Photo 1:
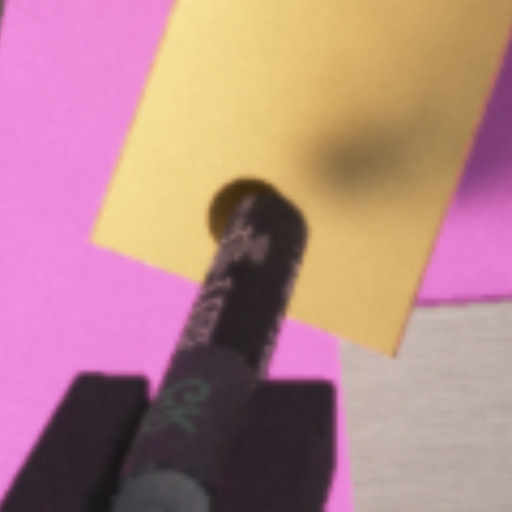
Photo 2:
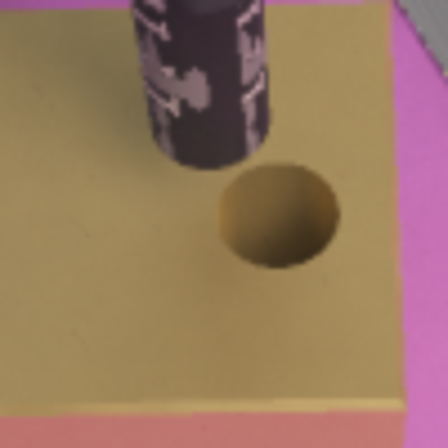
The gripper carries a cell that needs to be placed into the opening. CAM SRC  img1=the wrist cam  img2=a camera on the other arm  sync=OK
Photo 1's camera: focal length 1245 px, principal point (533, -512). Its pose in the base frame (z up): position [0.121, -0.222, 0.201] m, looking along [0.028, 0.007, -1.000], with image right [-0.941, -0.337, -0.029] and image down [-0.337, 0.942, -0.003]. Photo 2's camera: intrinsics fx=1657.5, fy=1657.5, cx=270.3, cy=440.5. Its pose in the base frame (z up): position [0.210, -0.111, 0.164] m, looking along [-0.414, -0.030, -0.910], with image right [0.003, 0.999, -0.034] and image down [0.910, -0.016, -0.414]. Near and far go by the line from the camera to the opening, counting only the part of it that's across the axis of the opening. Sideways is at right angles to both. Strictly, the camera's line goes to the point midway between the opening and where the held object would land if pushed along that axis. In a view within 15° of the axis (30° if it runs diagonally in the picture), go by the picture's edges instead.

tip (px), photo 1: (268, 232)
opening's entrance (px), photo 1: (249, 219)
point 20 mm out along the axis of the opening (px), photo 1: (205, 317)
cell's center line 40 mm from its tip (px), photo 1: (175, 486)
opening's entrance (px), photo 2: (277, 214)
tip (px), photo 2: (210, 123)
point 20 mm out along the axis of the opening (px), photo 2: (270, 82)
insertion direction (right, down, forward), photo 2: [0.03, 0.41, 0.91]
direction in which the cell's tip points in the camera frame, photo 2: [0.03, 0.43, 0.90]
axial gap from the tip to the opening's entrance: 9.8 mm
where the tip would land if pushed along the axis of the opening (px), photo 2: (217, 185)
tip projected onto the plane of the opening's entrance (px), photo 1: (285, 189)

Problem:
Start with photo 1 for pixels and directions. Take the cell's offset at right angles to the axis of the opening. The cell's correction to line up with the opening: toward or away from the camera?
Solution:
Away

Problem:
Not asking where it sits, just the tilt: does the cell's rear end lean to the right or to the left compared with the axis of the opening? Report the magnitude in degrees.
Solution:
right, 1°

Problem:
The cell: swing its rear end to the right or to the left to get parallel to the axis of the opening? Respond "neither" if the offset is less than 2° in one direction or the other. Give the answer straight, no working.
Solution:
neither

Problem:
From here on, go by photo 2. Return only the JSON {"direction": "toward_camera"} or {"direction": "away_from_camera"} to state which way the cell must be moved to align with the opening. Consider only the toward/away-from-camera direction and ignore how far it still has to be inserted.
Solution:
{"direction": "toward_camera"}

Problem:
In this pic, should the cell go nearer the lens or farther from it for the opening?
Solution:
Nearer
